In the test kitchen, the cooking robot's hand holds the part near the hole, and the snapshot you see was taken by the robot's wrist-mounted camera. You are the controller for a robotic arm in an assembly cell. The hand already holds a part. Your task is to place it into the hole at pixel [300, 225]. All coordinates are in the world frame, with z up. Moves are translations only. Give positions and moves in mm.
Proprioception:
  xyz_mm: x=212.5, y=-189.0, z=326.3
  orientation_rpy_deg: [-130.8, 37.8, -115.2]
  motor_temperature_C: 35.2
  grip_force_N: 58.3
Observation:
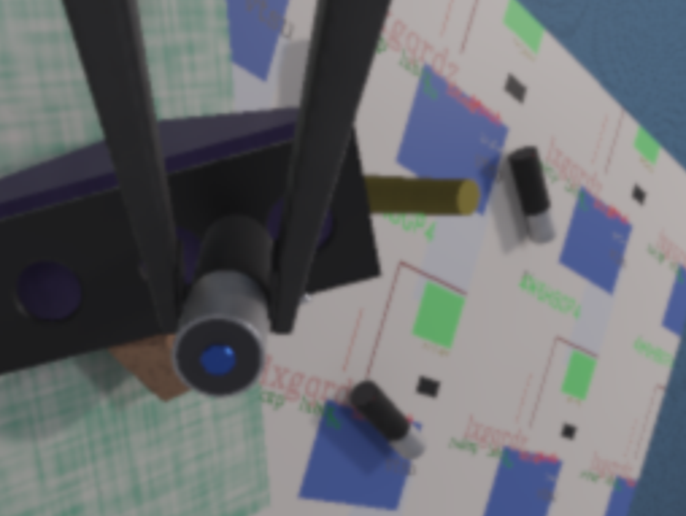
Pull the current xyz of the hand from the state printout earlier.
x=212.5, y=-189.0, z=326.3
